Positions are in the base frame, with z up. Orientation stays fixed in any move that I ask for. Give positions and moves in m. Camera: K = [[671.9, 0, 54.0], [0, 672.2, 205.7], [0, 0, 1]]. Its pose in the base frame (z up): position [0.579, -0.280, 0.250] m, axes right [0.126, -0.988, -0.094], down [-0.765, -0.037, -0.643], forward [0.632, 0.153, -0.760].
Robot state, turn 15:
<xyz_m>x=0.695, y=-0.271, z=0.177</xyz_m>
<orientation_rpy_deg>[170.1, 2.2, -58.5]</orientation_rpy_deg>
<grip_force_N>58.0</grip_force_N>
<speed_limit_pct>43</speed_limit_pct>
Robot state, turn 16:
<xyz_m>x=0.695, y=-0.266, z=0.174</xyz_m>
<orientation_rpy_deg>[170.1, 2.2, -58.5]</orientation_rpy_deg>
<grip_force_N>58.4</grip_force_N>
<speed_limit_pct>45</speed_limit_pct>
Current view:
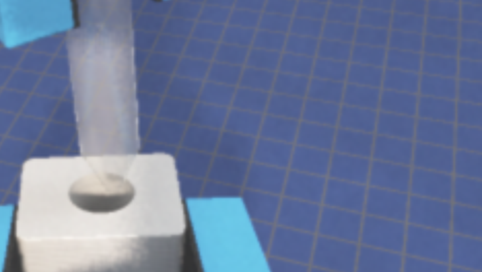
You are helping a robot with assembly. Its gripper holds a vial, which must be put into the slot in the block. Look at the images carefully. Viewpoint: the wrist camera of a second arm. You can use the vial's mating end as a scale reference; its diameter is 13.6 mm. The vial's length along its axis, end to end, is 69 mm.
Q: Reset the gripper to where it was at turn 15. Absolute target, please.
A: x=0.695, y=-0.271, z=0.177
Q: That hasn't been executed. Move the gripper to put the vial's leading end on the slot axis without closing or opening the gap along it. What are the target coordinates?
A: x=0.695, y=-0.263, z=0.174
